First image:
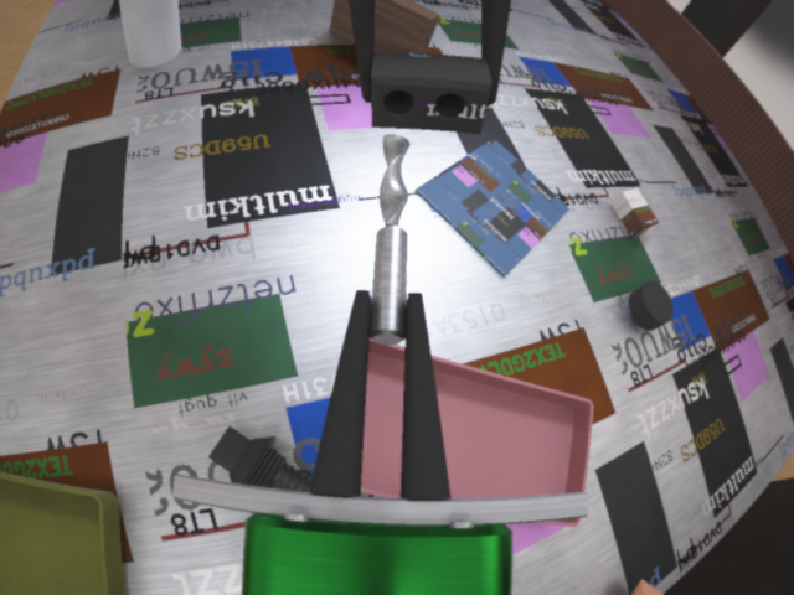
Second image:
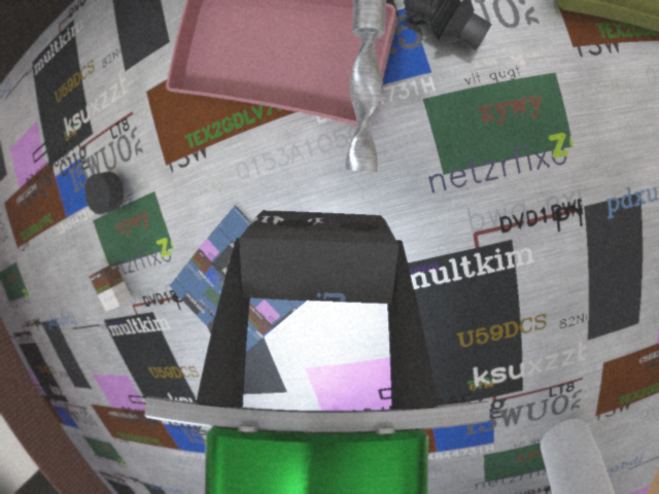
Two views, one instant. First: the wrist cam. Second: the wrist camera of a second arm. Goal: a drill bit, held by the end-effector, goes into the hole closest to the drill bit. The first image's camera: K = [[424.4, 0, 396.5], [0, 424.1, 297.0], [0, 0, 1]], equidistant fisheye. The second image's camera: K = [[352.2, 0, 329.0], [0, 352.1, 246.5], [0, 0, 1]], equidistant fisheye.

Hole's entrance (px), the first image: (398, 104)
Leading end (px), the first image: (396, 139)
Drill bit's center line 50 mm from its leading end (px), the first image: (390, 260)
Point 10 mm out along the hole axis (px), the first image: (398, 121)
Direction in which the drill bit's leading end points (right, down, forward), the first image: [0.03, -0.89, 0.45]
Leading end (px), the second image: (361, 170)
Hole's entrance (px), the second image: (358, 223)
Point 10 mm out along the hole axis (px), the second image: (360, 190)
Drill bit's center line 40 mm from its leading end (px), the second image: (368, 36)
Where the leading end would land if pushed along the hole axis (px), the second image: (358, 220)
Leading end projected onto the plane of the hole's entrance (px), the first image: (398, 112)
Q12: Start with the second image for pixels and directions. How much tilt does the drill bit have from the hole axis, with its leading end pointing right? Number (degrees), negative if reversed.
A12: 0
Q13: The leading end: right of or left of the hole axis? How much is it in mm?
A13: 0 mm
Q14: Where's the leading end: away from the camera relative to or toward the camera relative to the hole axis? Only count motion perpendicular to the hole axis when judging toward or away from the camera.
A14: Away
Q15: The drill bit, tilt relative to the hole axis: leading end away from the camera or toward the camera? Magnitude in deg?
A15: 0 degrees
